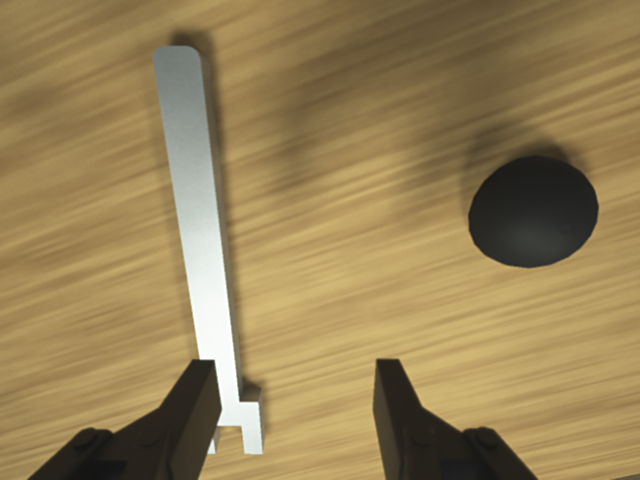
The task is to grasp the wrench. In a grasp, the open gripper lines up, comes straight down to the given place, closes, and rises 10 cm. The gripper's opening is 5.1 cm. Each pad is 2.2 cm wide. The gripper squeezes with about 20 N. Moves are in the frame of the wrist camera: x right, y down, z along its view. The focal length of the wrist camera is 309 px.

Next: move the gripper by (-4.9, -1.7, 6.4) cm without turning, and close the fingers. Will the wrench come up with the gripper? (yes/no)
yes

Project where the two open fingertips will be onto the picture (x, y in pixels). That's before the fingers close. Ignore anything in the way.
(166, 297) and (262, 297)

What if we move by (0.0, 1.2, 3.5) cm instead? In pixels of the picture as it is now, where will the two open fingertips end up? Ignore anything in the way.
(244, 376) and (360, 376)

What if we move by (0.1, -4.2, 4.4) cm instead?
(251, 252) and (359, 252)

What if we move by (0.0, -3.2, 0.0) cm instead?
(219, 288) and (374, 287)

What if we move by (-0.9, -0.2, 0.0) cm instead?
(192, 380) and (347, 380)

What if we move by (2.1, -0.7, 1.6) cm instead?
(289, 346) and (422, 346)

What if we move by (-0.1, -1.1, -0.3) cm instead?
(211, 357) and (371, 356)

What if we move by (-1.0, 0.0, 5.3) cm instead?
(233, 335) and (335, 335)
